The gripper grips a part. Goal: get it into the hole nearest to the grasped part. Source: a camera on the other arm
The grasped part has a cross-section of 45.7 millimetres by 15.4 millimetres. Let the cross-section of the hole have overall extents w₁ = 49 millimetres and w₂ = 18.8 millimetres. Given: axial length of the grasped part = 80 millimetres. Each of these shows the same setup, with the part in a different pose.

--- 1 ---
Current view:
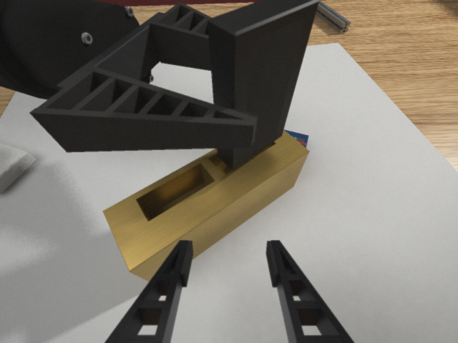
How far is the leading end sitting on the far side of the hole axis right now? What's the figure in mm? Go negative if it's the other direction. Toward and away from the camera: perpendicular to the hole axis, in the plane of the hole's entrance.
-5.5

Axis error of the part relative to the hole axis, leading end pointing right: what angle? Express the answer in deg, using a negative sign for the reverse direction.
0

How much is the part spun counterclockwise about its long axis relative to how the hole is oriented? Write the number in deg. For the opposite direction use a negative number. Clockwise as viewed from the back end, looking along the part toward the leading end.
5

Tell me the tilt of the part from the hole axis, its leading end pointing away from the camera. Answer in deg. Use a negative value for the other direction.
0

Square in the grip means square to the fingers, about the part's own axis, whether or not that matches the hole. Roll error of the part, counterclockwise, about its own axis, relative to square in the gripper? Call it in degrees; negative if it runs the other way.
-28

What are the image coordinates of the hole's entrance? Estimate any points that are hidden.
(243, 150)

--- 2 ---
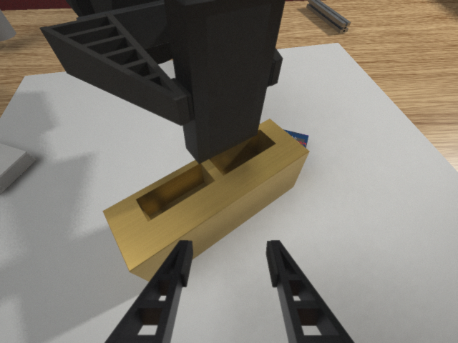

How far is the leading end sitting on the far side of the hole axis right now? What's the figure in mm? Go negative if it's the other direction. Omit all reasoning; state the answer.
-8.0

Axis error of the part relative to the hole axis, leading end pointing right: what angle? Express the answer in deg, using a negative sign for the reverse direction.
-4

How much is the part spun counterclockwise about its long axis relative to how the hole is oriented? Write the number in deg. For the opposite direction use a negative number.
0

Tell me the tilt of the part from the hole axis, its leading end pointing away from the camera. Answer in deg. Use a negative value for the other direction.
-3

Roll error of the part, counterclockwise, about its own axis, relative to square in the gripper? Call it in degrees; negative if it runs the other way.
0

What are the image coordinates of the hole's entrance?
(243, 150)

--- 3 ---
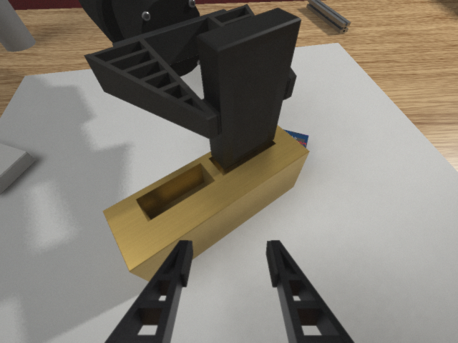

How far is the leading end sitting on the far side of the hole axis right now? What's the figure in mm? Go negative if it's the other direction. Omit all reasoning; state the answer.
0.0

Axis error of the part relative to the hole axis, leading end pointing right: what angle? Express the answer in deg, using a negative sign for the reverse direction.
0

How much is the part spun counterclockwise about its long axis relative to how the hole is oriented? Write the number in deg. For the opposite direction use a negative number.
0

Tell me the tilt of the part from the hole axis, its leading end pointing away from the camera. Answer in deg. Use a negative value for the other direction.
0

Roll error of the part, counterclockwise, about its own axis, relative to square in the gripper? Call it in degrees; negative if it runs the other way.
0

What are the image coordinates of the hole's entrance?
(243, 150)

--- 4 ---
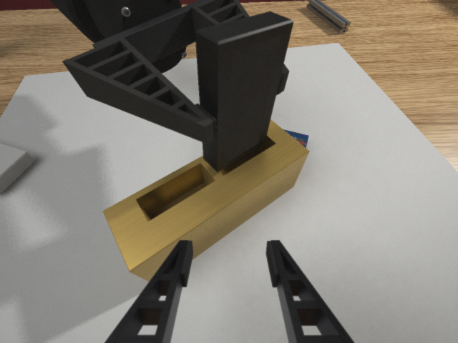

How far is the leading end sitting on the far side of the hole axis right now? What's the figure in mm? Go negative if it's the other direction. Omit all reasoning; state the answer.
-3.1

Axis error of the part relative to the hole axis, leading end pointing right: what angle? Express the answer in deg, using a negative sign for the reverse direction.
-3

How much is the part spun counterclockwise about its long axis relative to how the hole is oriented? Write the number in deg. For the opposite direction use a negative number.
4

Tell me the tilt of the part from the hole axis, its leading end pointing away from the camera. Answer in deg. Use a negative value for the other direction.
-5

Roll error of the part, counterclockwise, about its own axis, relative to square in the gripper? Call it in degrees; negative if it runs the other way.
-1

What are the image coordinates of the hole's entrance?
(243, 150)

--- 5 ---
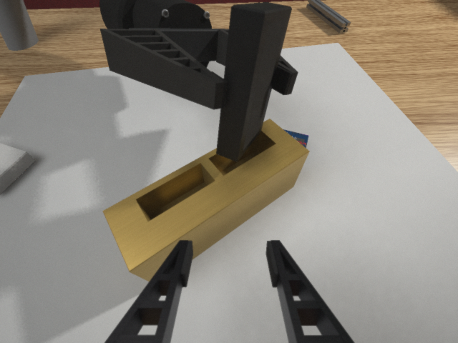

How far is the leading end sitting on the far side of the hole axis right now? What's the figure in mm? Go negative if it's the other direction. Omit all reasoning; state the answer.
2.8

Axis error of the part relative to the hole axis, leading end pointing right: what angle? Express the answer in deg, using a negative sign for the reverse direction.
-6

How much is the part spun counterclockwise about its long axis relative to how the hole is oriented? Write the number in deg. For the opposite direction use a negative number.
27

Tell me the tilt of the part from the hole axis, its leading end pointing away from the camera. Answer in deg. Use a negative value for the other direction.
-14

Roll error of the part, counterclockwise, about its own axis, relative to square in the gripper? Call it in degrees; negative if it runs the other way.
29

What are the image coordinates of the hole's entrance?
(243, 150)

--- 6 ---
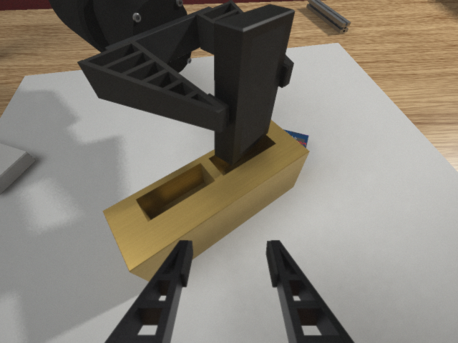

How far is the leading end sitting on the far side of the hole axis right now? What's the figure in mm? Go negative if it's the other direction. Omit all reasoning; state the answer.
3.5

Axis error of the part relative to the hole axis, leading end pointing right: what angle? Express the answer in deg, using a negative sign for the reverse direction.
-3

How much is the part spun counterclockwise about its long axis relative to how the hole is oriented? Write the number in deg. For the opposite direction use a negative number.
16

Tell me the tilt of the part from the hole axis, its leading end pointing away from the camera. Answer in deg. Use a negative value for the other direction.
-7

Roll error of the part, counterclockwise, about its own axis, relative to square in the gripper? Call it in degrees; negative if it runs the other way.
7

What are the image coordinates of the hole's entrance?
(243, 150)

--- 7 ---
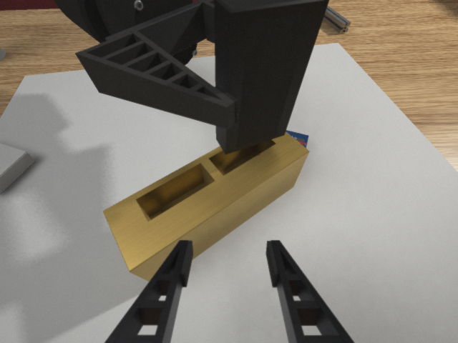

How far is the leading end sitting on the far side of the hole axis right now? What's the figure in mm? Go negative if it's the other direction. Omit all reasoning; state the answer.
1.7

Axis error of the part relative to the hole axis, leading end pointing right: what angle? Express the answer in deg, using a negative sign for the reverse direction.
-3

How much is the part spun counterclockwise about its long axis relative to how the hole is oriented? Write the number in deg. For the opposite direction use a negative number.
-11

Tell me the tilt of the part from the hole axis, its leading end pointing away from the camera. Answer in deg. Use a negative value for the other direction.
-2

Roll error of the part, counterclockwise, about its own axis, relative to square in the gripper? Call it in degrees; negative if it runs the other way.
-18

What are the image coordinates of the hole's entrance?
(243, 150)
